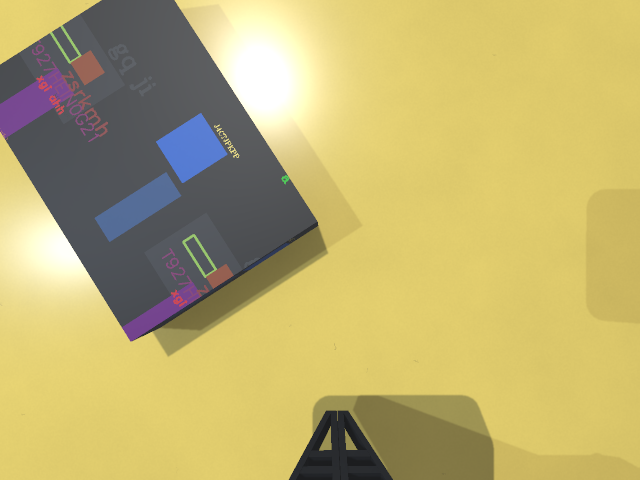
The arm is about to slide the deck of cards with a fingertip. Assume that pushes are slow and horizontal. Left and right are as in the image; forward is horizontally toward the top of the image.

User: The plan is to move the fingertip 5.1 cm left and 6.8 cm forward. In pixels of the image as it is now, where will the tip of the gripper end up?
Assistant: (184, 212)

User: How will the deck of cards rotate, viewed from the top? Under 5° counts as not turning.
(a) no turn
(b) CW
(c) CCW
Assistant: a
